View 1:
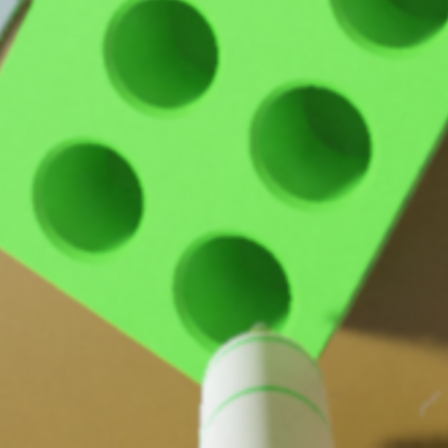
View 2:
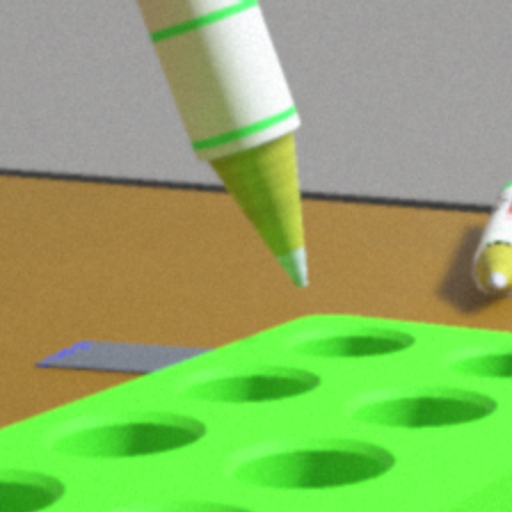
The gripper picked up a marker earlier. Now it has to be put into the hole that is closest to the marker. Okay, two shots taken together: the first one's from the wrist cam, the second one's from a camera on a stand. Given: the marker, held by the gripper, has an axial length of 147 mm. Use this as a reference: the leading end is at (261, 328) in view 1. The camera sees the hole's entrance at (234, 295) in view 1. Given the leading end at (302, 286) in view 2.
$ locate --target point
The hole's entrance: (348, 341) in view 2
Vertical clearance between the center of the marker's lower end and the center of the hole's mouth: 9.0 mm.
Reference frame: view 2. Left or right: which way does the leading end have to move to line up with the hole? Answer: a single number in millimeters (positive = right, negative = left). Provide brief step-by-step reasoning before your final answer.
Leading end at (302, 286), hole at (348, 341)
Gap along the axis ≈ 9.0 mm
Pushed straight in, it lands at (304, 339)
Its miss has a component of 44.3 px left
Scale that way ≈ 6.08 px/mm
Offset = 44.3 / 6.08 = 7.3 mm
=> +7.3
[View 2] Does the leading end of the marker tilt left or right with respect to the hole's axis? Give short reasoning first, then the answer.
Leading end at (302, 286)
30 mm back along its center line: (235, 107)
If it were straight, that would be at (294, 96)
The difference has a component of 58.9 px left
At about 6.4 px/mm, that's 58.9 / 6.4 = 9.2 mm
Its rear end leans asin(9.2 / 30) = 18° that way, so its leading end points right
=> Right
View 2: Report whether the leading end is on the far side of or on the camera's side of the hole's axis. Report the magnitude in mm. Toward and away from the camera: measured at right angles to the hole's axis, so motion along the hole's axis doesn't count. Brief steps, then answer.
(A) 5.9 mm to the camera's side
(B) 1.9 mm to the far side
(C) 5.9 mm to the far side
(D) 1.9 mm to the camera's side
View 2: leading end at (302, 286), hole at (348, 341)
View 1: leading end at (261, 328), hole at (234, 295)
Let g be the gap along the axis, d the offset away from view 2's camera, and s the offset to the right in view 2
s ≈ -7.3 mm
In view 2 it looks 9.2 mm out along the axis: 0.97 g + 0.23 d = 9.2
In view 1 it looks 6.6 mm across the axis (right is positive): 0.7 d - 0.72 s = 6.6
Solving: g = 9.0 mm, d = 1.9 mm
=> B
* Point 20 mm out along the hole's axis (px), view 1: (194, 341)
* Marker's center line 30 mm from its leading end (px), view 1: (265, 408)
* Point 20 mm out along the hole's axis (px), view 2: (344, 219)
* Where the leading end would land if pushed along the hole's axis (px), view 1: (276, 308)
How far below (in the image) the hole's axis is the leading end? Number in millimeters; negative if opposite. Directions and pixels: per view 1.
+1.4
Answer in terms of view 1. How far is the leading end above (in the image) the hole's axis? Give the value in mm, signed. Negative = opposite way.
-1.4
